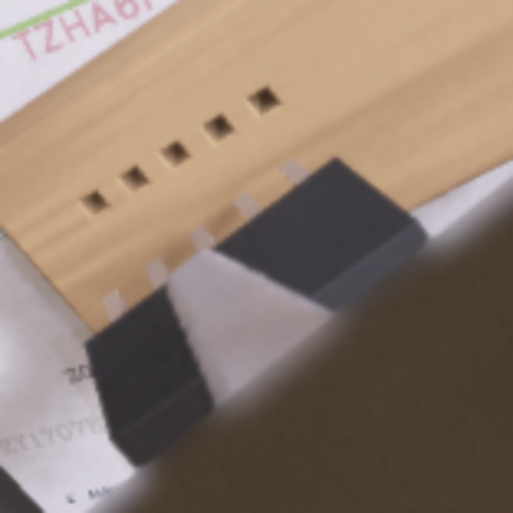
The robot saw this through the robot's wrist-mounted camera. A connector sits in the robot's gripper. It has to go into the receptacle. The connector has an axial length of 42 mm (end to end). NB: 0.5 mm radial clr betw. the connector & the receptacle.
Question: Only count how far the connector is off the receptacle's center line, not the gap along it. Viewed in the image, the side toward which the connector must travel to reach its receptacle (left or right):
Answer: Left
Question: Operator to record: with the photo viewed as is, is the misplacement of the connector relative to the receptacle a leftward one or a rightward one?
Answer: Rightward
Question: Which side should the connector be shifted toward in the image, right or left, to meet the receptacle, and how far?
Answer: Left, 5 mm
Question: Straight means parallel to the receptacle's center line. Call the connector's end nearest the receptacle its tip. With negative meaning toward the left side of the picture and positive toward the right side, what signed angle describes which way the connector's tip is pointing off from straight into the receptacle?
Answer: -13°
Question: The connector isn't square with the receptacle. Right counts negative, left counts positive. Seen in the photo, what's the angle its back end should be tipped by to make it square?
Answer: 13°
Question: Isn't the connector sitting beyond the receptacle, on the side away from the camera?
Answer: Yes
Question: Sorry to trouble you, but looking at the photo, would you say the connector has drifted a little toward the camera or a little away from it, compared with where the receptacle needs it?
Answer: away
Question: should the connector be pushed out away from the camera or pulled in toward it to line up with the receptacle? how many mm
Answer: pulled in toward the camera, 5 mm
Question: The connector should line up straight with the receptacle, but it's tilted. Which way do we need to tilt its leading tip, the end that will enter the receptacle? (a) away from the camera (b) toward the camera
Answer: b
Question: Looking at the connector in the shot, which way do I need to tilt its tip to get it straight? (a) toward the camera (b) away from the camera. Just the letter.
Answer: a
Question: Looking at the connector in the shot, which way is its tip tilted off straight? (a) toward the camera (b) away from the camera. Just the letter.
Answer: b
